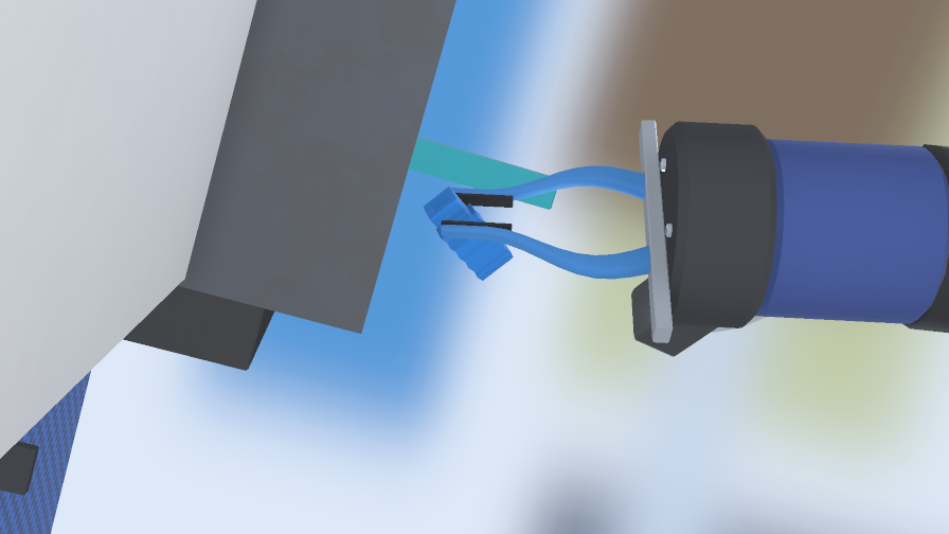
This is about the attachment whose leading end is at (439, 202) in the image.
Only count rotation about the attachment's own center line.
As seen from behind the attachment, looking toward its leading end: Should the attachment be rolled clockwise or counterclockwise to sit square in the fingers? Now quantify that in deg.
counterclockwise, 25.7 degrees

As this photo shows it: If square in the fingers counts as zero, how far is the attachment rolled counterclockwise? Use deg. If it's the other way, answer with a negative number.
+25.7

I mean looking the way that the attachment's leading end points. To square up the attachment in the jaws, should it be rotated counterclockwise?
yes
